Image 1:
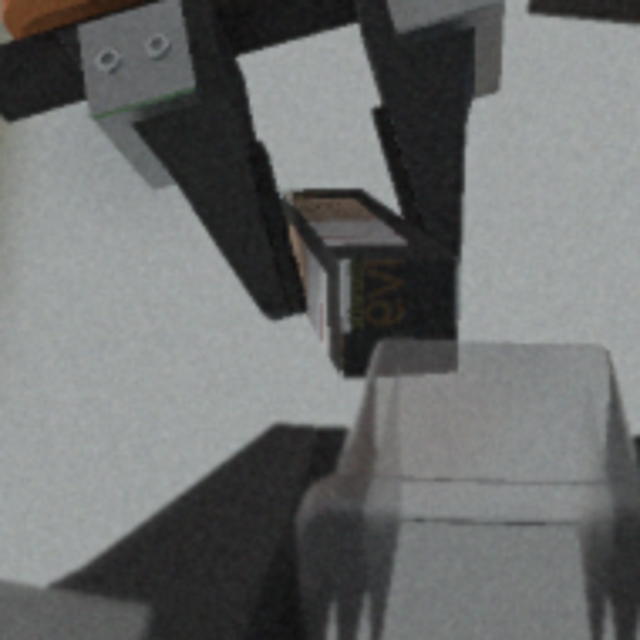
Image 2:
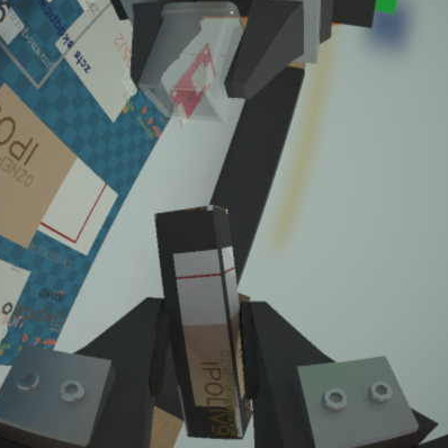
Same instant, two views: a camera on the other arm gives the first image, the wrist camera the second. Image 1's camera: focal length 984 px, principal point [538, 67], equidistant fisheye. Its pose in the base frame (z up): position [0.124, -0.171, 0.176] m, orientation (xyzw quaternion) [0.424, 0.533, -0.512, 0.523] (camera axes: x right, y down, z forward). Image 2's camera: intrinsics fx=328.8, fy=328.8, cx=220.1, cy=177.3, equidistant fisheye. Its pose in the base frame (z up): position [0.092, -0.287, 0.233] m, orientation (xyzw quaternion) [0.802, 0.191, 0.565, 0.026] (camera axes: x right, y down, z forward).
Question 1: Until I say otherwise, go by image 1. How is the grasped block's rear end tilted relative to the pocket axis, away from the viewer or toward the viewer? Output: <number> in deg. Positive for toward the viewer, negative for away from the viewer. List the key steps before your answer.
Tip at [401, 319]
50 mm back along its center line: [333, 241]
If it were straight, that would be at [430, 210]
The difference has a component of 41.0 px away from the viewer
At about 5.54 px/mm, that's 41.0 / 5.54 = 7.4 mm
Its rear end leans asin(7.4 / 50) = 9° that way, so its tip points toward the viewer
So: -9
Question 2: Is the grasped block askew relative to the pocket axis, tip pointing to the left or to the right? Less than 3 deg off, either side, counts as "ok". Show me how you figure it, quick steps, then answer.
Tip at [401, 319]
50 mm back along its center line: [333, 241]
If it were straight, that would be at [430, 210]
The difference has a component of 91.4 px to the left
At about 5.81 px/mm, that's 91.4 / 5.81 = 15.7 mm
Its rear end leans asin(15.7 / 50) = 18° that way, so its tip points to the right
So: right
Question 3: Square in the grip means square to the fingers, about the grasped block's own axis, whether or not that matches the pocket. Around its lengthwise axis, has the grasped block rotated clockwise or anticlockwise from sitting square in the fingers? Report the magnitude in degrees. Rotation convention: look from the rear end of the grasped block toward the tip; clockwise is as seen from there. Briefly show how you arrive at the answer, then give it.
Across its tip, its midline runs from [341, 322] to [459, 316]
Square in the fingers, that would run from [344, 339] to [457, 299]
So it's rolled about 17° anticlockwise
So: 17 deg anticlockwise
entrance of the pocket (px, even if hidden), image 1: [490, 443]
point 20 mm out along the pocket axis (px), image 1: [492, 358]
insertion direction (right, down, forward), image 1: [0.03, 0.13, -0.99]
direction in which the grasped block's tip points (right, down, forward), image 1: [0.37, 0.02, -0.93]
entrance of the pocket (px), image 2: [182, 105]
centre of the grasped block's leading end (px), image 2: [192, 211]
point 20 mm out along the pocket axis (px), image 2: [164, 168]
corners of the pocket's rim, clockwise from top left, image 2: [146, 89], [201, 92], [217, 120], [168, 114]
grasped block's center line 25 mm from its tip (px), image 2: [204, 306]
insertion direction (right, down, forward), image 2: [0.23, -0.95, 0.21]
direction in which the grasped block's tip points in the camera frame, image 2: [-0.12, -0.97, 0.20]
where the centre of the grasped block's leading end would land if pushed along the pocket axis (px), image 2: [219, 107]
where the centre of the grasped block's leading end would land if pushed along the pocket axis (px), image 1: [370, 435]
